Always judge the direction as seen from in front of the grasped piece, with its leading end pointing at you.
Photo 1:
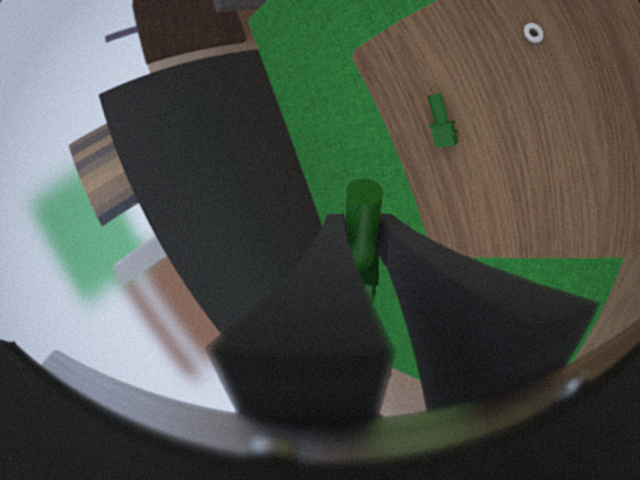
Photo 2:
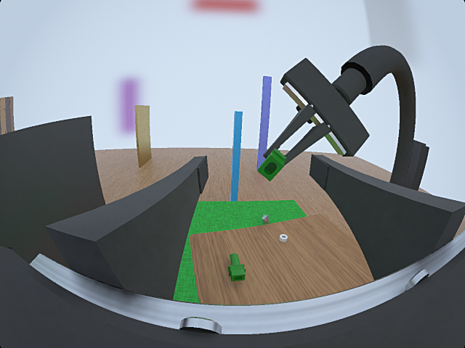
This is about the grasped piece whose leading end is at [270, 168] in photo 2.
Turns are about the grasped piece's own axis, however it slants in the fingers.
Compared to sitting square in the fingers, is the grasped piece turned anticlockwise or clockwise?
anticlockwise
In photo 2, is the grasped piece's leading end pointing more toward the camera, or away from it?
toward
